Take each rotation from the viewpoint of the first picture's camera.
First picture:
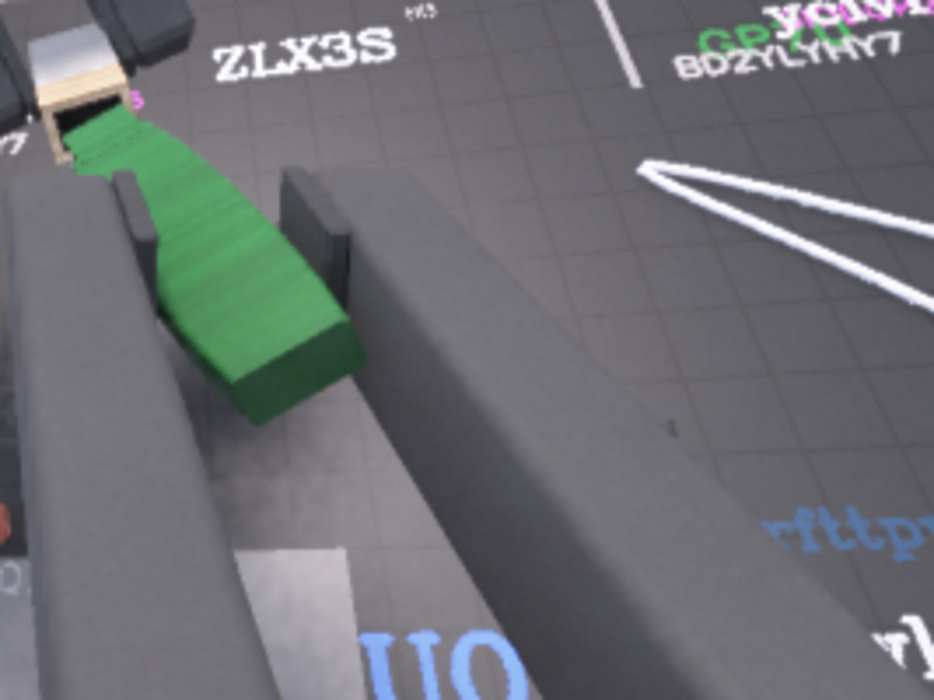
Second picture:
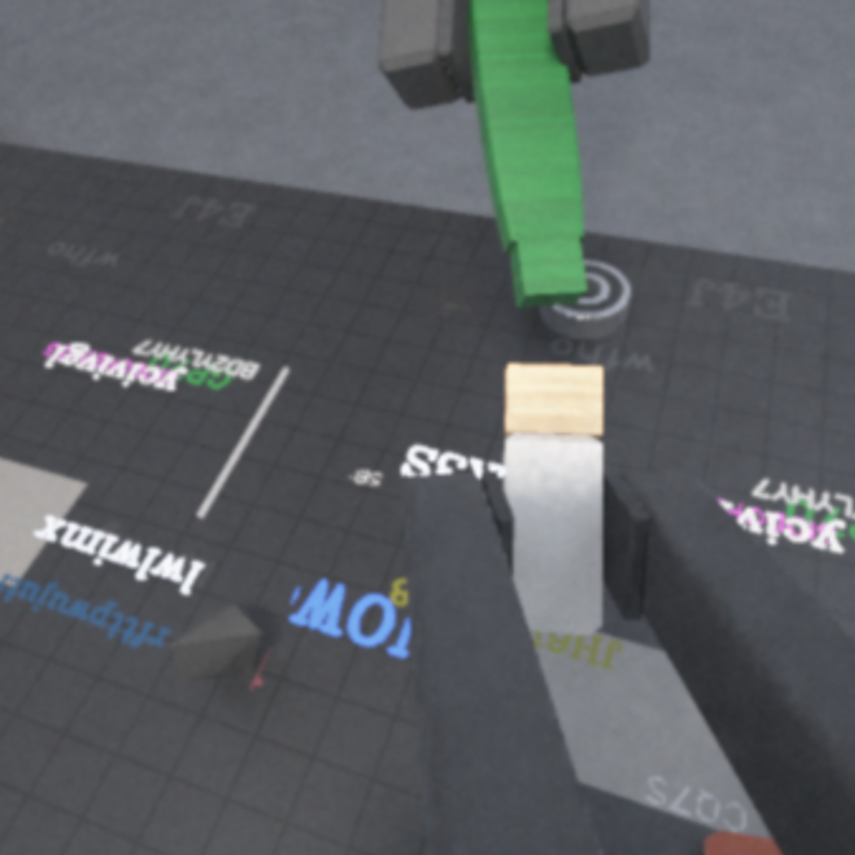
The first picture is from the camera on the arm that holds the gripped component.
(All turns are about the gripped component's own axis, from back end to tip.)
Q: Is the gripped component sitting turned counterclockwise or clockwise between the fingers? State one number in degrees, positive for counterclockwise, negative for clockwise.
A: +27

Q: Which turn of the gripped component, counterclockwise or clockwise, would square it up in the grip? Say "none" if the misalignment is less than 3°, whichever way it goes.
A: Clockwise

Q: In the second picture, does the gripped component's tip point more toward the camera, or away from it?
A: Toward
